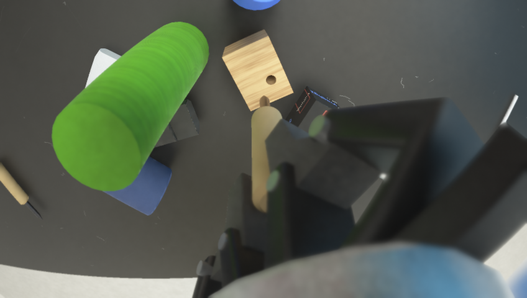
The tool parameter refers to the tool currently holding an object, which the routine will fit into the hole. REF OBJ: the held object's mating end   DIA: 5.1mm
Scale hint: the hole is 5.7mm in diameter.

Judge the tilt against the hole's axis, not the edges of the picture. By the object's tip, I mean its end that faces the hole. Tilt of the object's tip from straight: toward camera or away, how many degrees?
Away, 1.7°
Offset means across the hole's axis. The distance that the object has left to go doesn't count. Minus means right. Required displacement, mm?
-5.9 mm
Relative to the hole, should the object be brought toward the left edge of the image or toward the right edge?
It should be brought toward the right edge.
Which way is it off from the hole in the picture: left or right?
Left
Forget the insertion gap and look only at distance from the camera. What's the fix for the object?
Move it toward the camera.
